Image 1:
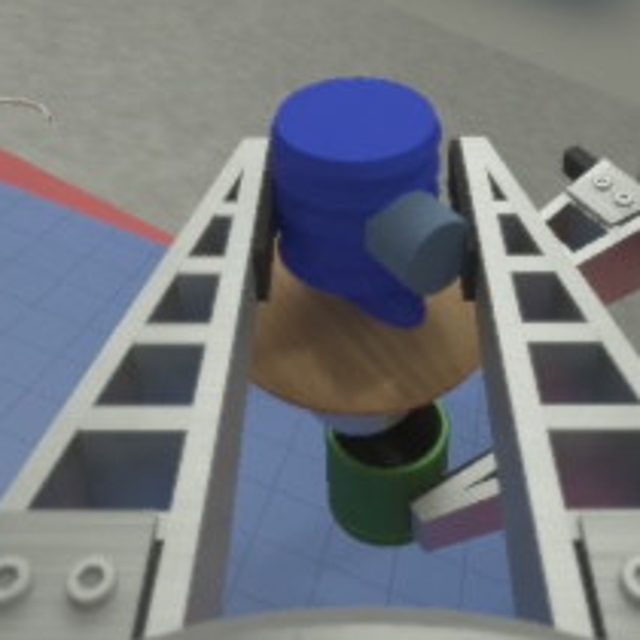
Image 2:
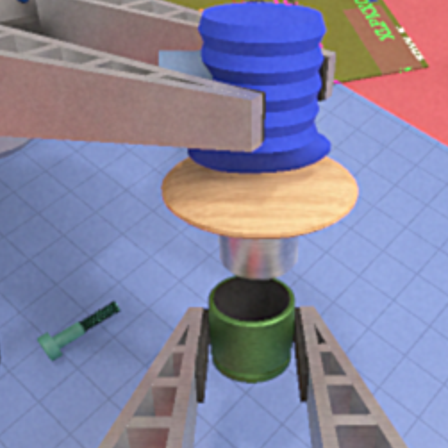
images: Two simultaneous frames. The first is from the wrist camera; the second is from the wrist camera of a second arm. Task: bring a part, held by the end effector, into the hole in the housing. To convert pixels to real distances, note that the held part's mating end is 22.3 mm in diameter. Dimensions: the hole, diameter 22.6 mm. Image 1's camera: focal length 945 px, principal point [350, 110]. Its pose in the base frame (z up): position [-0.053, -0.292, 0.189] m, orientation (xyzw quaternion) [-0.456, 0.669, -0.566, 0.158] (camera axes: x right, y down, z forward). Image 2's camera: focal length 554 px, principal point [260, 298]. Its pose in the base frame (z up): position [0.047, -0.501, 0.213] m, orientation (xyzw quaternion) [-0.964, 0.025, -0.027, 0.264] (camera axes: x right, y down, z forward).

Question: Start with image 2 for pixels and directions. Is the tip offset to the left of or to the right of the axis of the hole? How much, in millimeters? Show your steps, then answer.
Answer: Tip at [258, 258], hole at [251, 297]
Gap along the axis ≈ 10.0 mm
Pushed straight in, it lands at [258, 286]
Its miss has a component of 6.4 px to the right
Scale that way ≈ 3.4 px/mm
Offset = 6.4 / 3.4 = 1.9 mm
Answer: Right, 1.9 mm

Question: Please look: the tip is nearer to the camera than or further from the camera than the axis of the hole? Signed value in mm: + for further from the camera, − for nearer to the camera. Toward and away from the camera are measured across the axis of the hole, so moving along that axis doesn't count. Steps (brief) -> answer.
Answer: Image 2: tip at [258, 258], hole at [251, 297]
Image 1: tip at [359, 391], hole at [386, 422]
Let g be the gap along the axis, d the offset away from image 2's camera, and s the offset to the right in image 2
s ≈ 1.9 mm
In image 2 it looks 11.2 mm out along the axis: 0.8 g + 0.6 d = 11.2
In image 1 it looks 5.7 mm out along the axis: 0.65 g - 0.39 d + 0.65 s = 5.7
Solving: g = 10.0 mm, d = 5.3 mm
Answer: 5.3
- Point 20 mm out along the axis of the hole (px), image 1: [387, 350]
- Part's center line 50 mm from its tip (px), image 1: [356, 183]
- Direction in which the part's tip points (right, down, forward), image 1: [0.01, 0.86, 0.52]
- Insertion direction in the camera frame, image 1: [0.01, 0.86, 0.52]
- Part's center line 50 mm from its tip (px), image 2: [261, 77]
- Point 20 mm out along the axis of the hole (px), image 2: [252, 237]
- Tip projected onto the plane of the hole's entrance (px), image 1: [359, 425]

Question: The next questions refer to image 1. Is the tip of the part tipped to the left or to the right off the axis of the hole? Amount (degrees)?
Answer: 0 degrees
